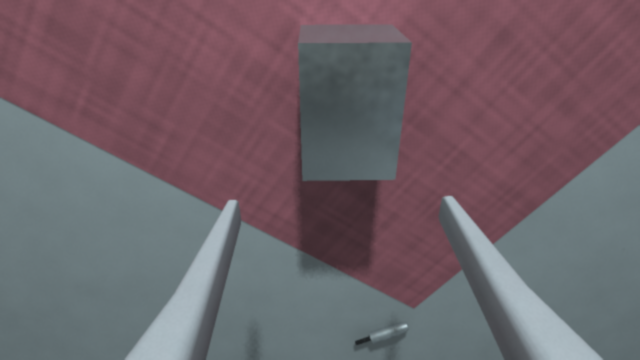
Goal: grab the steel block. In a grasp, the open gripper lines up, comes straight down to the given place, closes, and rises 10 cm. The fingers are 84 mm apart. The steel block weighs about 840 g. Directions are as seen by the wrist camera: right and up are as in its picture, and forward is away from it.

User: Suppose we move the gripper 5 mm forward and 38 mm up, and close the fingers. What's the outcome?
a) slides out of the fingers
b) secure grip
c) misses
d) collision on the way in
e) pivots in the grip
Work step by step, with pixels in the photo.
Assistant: Open fingertips: (243, 122) and (437, 119)
Their height above the table: 37 mm
Way in: clear.
The fingers overlap it by 5 mm from their tips.
Width at the pads: 42 mm
Once gripped, the pads press on it head-on.
Weight: about 840 g
Center of mass: (347, 101), 3 mm horizontally from the middle of where it's gripped
The pads can hold that.
Answer: b
